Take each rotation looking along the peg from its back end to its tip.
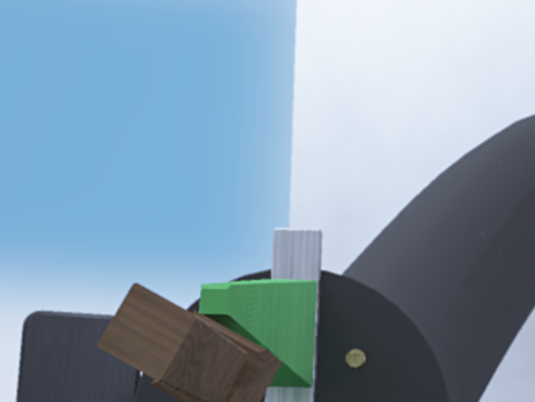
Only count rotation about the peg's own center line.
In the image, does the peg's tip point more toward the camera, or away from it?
Toward
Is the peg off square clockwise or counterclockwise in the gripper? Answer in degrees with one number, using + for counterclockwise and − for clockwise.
27
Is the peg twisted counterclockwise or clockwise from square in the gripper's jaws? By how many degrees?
Counterclockwise, 27°
